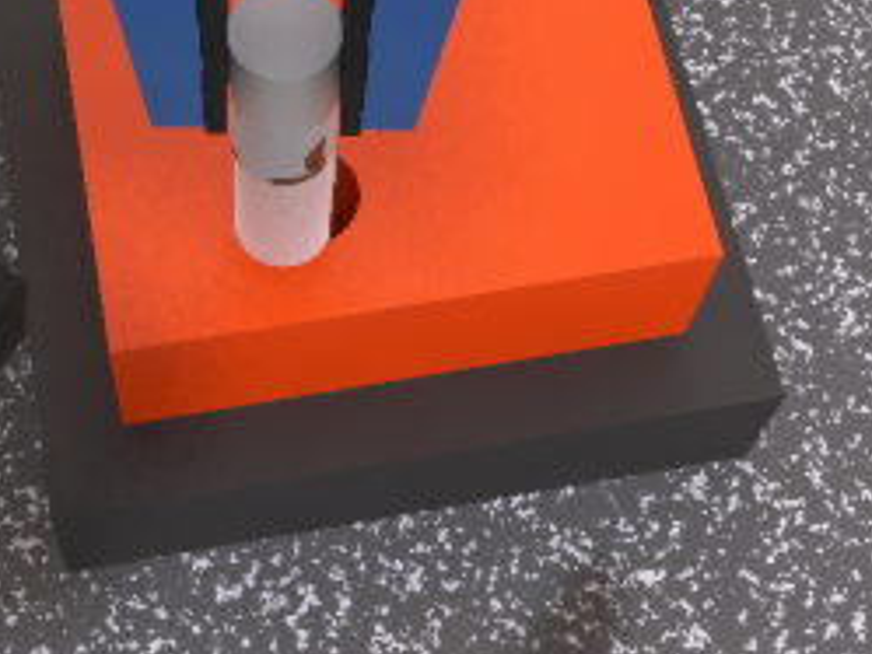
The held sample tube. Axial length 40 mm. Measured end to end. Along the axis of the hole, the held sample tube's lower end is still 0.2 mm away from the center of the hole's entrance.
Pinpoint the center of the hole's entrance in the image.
(305, 194)
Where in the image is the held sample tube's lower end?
(283, 226)
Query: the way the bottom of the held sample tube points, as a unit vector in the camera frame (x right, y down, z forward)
[-0.01, 0.46, 0.89]
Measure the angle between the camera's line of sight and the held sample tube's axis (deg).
24.7°
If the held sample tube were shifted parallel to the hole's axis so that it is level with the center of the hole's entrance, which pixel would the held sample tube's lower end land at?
(283, 227)
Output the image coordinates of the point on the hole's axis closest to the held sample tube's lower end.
(305, 193)
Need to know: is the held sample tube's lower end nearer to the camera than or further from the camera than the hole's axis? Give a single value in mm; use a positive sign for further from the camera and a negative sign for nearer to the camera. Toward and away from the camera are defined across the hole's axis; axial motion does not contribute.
-4
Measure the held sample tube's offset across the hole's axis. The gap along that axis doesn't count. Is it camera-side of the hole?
Yes.
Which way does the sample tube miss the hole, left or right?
left
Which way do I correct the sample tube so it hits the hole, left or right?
right
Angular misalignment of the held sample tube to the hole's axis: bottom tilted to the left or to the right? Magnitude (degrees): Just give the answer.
Right, 0.2°
